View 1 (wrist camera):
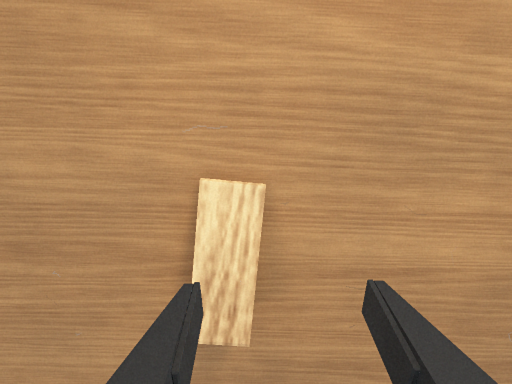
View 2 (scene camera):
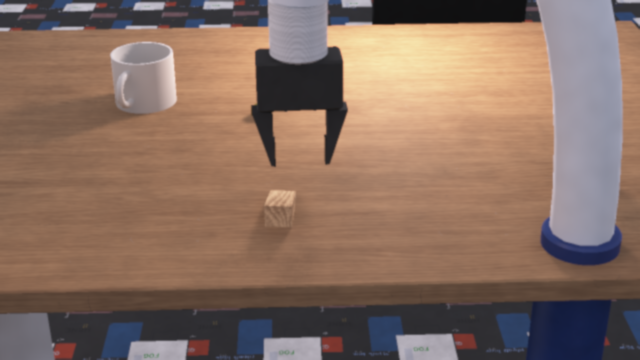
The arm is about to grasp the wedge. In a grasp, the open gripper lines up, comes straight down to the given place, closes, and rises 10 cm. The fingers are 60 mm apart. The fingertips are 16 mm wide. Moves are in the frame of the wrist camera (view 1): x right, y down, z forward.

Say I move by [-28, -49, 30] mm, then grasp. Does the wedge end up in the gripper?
No

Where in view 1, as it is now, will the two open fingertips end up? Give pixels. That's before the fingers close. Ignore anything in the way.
[155, 170] and [282, 168]

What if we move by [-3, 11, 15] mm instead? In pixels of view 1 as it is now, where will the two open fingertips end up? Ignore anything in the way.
[201, 310] and [343, 308]

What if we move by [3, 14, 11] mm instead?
[215, 321] and [362, 319]

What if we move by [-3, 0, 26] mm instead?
[206, 277] and [337, 275]

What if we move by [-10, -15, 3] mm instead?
[176, 257] and [334, 254]

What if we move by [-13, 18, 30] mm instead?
[185, 313] and [312, 311]

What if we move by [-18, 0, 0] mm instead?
[152, 298] and [314, 295]

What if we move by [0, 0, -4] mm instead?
[199, 302] and [367, 299]
